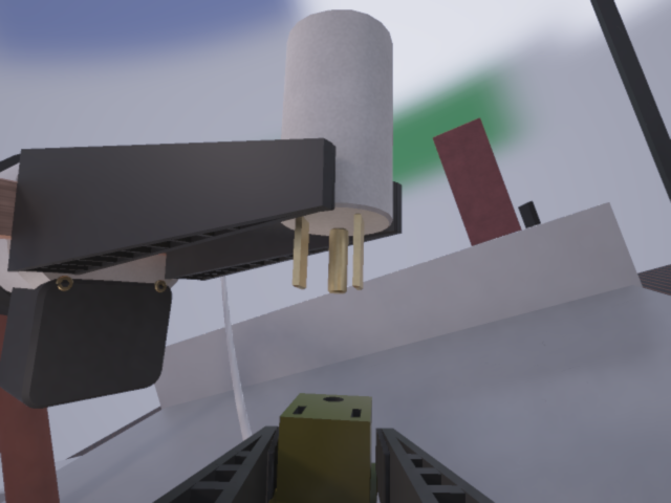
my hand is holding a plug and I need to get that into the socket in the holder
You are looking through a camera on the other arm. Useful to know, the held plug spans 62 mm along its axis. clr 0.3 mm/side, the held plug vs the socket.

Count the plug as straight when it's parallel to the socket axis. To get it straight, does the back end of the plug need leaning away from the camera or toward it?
Toward the camera

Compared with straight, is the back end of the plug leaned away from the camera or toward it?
Away from the camera

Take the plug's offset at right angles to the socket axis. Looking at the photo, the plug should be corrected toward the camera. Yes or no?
No
